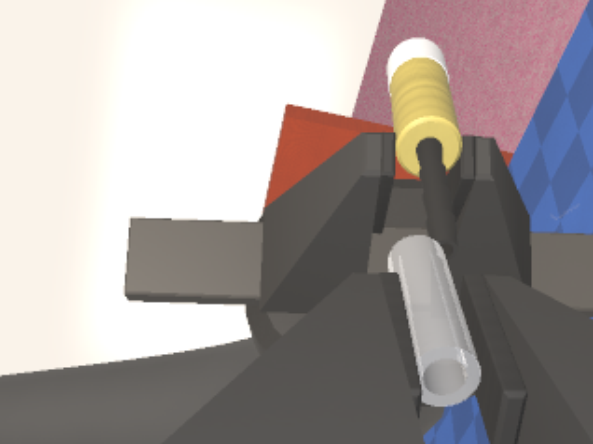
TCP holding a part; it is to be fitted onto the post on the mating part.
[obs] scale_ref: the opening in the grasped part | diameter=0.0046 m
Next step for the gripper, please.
Swing the part's tail end 4 degrees left and 8 degrees to the far side, pivoting on its leading end. Move the part 4.0 mm right. Then slide it straight on.
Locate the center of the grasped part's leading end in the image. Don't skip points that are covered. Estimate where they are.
x=416, y=260
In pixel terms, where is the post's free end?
x=445, y=250
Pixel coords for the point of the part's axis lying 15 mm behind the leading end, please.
x=429, y=316
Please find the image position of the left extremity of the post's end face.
x=433, y=252
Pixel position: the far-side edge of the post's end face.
x=446, y=260
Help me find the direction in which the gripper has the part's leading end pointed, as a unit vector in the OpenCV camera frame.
[-0.02, -0.58, 0.82]
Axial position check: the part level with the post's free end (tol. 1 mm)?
yes
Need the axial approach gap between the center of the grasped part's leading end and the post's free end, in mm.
0.9 mm
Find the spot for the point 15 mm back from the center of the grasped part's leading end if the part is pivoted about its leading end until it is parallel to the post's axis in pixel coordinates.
x=424, y=332
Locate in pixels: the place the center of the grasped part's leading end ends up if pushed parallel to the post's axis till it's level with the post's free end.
x=415, y=256
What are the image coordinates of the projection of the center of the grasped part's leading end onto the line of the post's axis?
x=446, y=254
